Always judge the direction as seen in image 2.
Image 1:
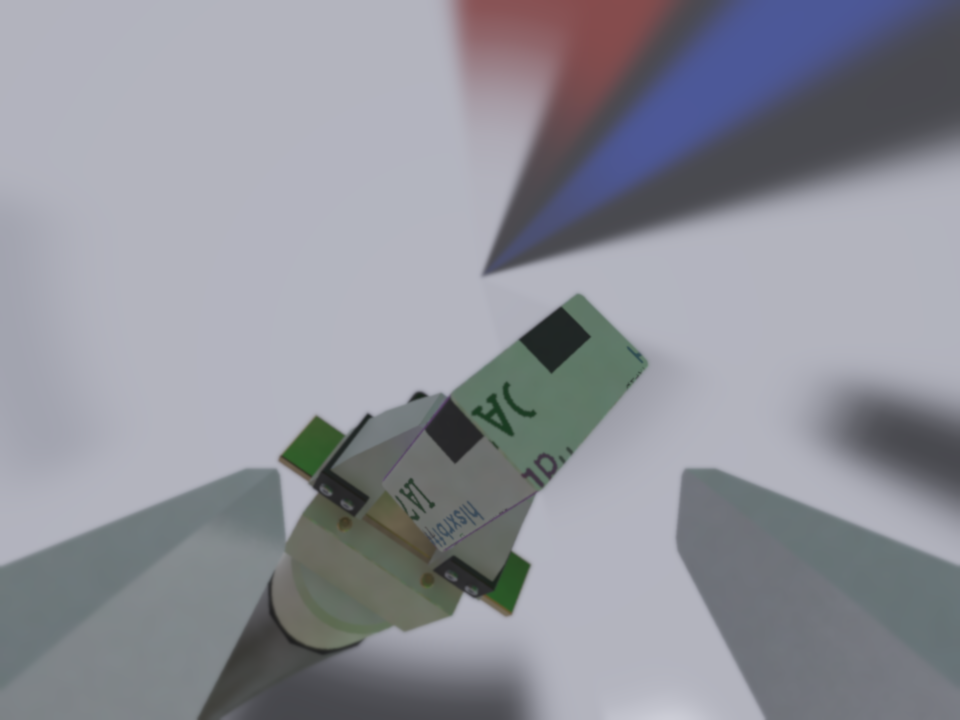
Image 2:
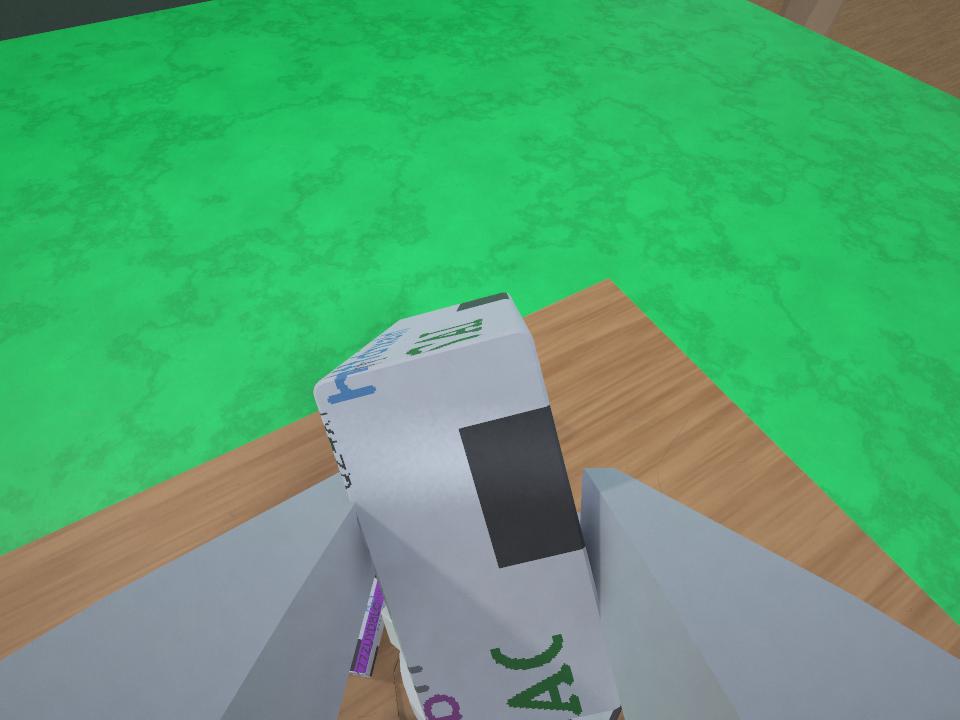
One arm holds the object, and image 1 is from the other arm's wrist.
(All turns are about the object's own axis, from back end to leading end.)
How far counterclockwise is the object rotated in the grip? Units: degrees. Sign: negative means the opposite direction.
15
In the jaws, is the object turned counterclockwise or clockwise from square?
counterclockwise
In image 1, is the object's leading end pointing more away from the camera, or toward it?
toward
